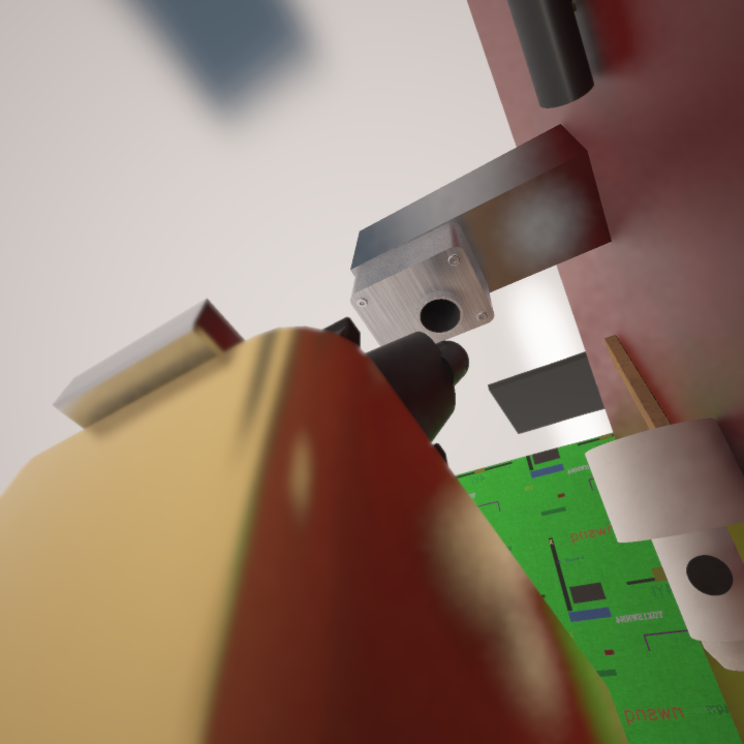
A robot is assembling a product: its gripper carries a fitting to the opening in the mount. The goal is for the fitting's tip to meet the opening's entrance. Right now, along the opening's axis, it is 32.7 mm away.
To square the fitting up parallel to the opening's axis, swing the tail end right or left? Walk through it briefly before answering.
Leading end at (448, 361)
50 mm back along its center line: (405, 397)
If it were straight, that would be at (456, 458)
The difference has a component of 45.2 px left
At about 3.16 px/mm, that's 45.2 / 3.16 = 14.3 mm
Its tail end leans asin(14.3 / 50) = 17° that way, so its leading end points right
So: Right
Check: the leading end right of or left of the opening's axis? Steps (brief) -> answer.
Leading end at (448, 361), opening at (440, 316)
Gap along the axis ≈ 32.7 mm
Pushed straight in, it lands at (444, 316)
Its miss has a component of 4.9 px right
Scale that way ≈ 2.19 px/mm
Offset = 4.9 / 2.19 = 2.2 mm
So: Right
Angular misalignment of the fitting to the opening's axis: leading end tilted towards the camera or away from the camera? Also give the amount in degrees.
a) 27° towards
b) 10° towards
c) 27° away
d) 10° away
c
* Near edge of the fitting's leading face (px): (449, 341)
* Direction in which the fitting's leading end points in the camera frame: [0.42, -0.24, 0.88]
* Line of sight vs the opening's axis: 34°
